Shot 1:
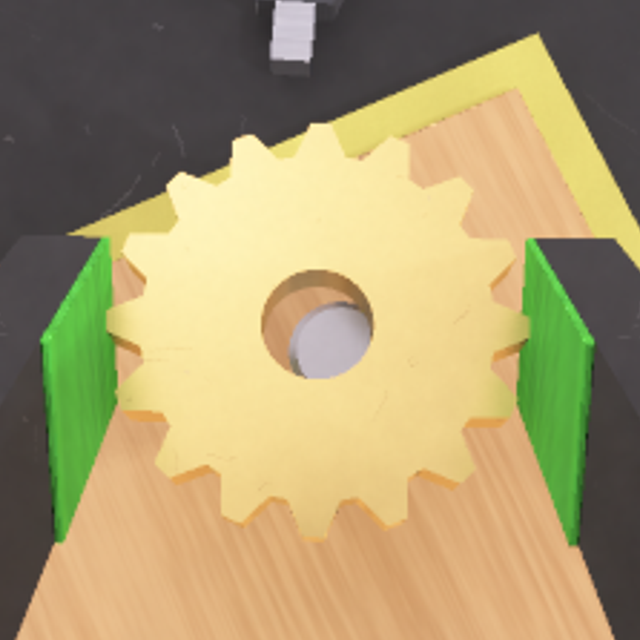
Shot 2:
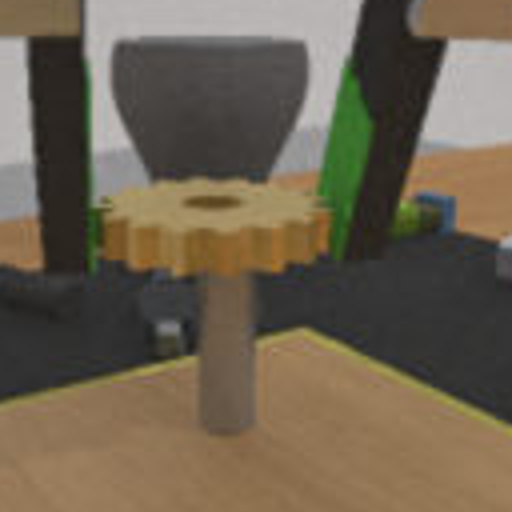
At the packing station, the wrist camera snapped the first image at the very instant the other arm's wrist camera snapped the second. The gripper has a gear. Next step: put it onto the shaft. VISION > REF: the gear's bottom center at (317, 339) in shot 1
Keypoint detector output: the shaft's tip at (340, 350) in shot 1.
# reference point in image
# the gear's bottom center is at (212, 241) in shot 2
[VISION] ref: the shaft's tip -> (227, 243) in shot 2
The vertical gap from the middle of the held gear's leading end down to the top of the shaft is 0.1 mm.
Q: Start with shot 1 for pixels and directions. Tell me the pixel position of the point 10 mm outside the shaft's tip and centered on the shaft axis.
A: (342, 333)
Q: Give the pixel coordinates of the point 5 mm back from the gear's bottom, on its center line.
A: (317, 330)
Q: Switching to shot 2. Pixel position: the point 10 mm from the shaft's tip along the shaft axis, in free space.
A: (227, 198)
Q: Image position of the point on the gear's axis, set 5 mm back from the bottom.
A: (212, 219)
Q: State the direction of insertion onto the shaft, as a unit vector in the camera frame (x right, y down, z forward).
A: [-0.03, 0.95, 0.32]
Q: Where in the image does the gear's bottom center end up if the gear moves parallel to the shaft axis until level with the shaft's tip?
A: (212, 241)
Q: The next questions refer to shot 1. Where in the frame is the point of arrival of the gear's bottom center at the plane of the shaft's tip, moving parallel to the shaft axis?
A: (317, 339)
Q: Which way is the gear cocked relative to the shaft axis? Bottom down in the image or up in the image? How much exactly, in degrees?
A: 0°
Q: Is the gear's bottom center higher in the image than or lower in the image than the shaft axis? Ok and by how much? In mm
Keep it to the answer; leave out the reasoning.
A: higher, 1 mm
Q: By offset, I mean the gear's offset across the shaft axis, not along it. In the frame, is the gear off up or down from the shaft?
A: up
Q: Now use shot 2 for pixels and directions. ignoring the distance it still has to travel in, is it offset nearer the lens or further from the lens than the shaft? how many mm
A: further from the lens, 1 mm
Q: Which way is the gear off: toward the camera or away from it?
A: Away from the camera, 1 mm.
